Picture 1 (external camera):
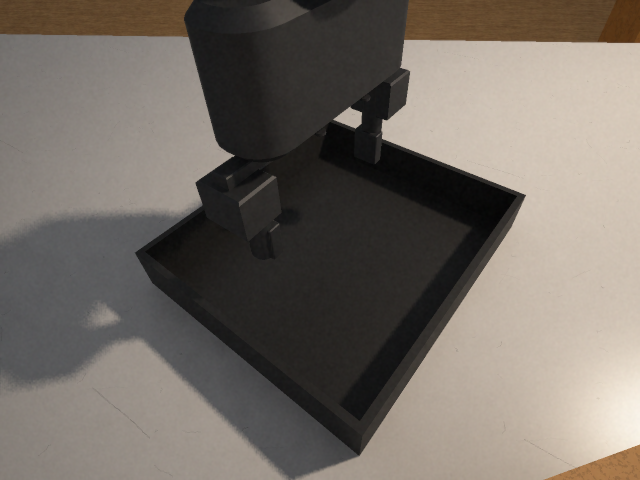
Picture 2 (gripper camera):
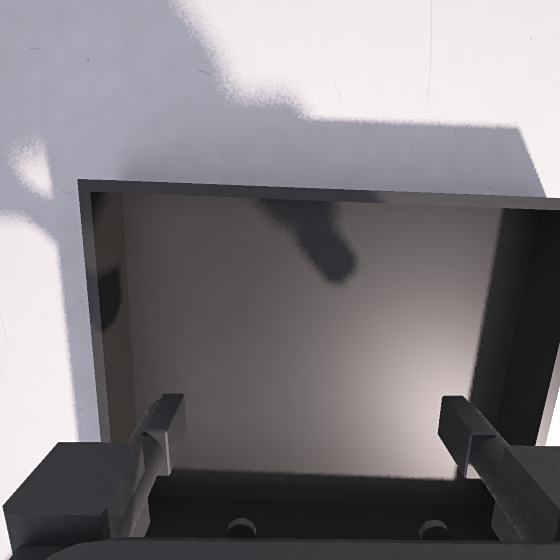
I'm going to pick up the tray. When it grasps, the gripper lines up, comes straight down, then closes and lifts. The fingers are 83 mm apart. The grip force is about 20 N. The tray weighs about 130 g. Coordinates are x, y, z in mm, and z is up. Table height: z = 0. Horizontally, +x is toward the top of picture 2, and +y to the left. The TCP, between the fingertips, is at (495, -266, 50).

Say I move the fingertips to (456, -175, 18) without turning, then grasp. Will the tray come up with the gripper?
Yes.

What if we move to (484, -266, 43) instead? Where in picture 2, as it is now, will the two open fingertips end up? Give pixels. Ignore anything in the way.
(192, 428) and (429, 430)
